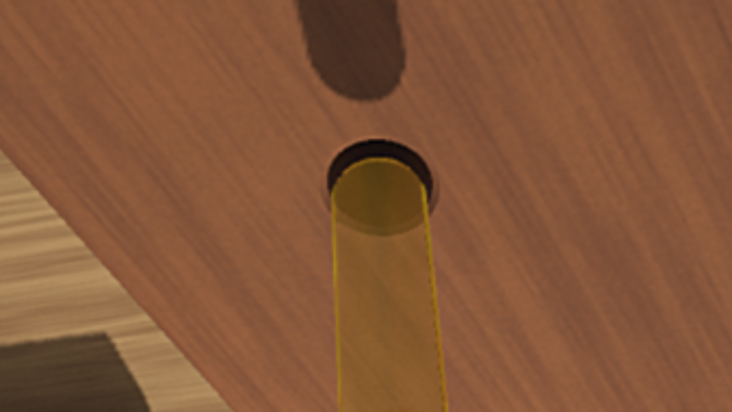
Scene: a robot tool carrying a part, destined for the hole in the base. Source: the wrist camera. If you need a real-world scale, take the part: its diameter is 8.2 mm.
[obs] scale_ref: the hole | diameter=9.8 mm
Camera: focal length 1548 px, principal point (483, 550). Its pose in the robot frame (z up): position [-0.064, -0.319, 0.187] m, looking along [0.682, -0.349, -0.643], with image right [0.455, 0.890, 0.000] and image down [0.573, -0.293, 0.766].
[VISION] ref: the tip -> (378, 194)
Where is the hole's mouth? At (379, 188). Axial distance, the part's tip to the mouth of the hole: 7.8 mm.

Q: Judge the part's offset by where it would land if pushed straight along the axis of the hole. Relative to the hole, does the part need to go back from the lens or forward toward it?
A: Back from the lens, 5 mm.
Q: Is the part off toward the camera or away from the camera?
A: toward the camera
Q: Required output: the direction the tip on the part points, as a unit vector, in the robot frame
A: [-0.03, -0.08, -1.00]
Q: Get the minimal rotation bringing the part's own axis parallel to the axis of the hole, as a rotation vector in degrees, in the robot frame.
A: [5, -2, 0]
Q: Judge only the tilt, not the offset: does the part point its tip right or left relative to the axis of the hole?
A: left
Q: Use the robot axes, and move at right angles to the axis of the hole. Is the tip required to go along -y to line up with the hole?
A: yes
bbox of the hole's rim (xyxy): [326, 143, 432, 230]
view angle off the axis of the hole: 37.0°
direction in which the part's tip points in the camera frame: [-0.09, -0.76, 0.65]
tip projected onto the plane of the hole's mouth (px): (382, 140)
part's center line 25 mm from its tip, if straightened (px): (363, 399)
